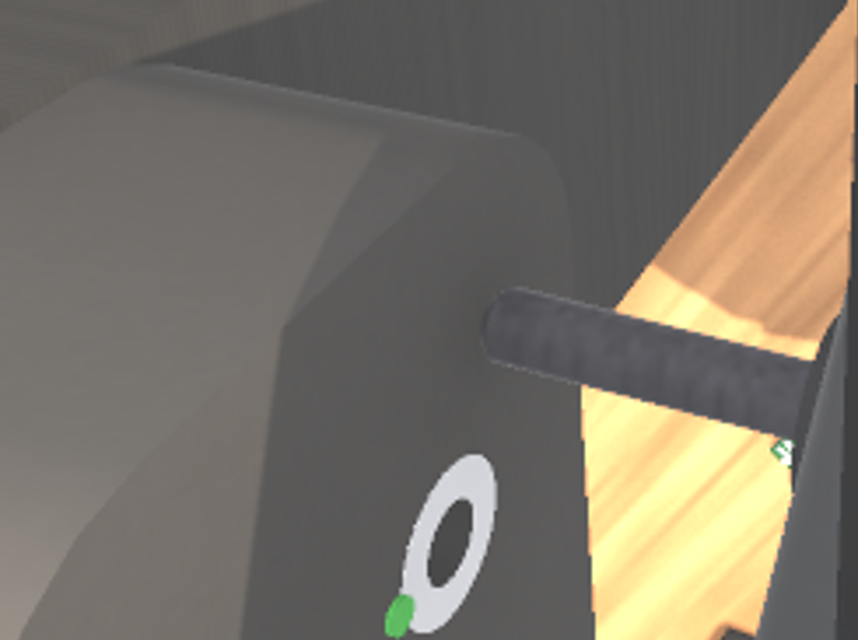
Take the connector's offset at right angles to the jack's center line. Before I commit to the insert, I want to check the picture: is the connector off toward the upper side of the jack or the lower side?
It's off toward the upper side in the picture.

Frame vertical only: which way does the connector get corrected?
Toward the bottom
